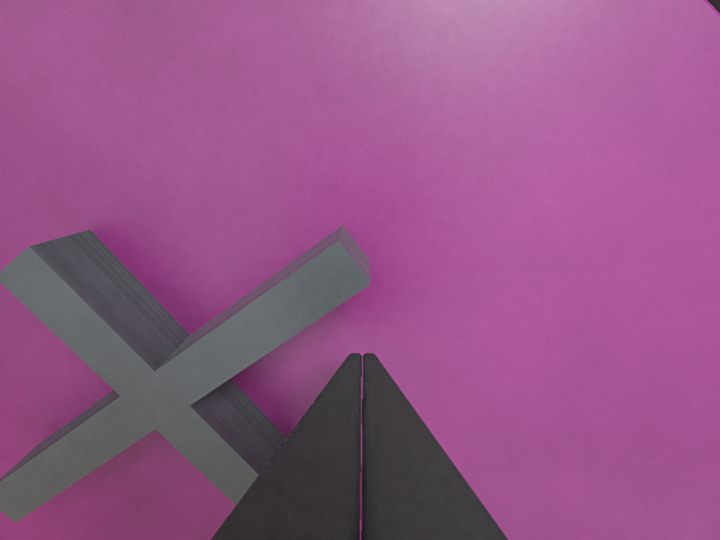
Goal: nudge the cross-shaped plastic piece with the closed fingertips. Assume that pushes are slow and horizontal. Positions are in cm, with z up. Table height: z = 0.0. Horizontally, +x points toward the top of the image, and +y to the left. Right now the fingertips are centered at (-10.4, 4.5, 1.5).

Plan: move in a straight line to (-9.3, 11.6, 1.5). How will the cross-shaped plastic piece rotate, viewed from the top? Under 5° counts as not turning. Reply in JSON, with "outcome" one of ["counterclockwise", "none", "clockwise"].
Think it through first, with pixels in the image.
The push goes from (362, 360) to (130, 328).
In the image, it goes mostly left.
The center of mass is at (173, 378). Projected to the push's height, it's at (168, 385).
The push's line passes above the center of mass.
Pushing left, above the center of mass, turns it counterclockwise.
Answer: {"outcome": "counterclockwise"}

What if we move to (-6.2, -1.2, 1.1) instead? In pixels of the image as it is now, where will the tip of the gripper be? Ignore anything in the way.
(559, 226)

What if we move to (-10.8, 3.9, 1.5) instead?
(380, 371)
